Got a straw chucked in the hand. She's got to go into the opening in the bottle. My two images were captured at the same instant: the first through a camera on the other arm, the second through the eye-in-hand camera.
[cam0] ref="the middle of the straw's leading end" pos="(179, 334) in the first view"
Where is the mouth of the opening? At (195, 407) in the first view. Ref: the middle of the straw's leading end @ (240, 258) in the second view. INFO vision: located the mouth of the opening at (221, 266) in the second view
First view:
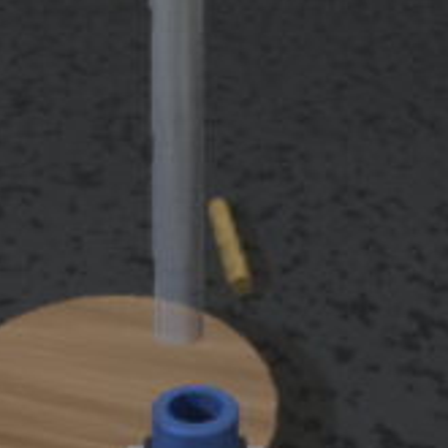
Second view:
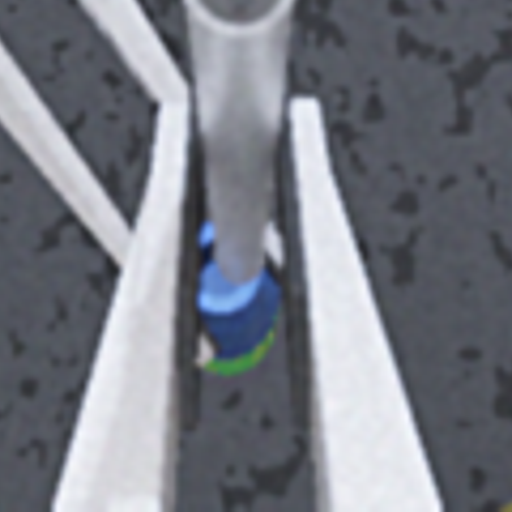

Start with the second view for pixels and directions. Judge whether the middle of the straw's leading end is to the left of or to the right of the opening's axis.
right
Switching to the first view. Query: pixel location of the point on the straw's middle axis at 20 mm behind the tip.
(178, 204)
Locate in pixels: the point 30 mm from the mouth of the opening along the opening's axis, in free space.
(195, 212)
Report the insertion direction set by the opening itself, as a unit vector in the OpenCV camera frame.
[0.00, 0.99, 0.17]
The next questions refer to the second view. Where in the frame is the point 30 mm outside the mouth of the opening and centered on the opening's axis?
(218, 241)
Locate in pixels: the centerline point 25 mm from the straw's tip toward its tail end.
(240, 235)
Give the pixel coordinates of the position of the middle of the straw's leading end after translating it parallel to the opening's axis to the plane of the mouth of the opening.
(240, 266)
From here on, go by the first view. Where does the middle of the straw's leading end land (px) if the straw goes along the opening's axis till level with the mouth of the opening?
(179, 399)
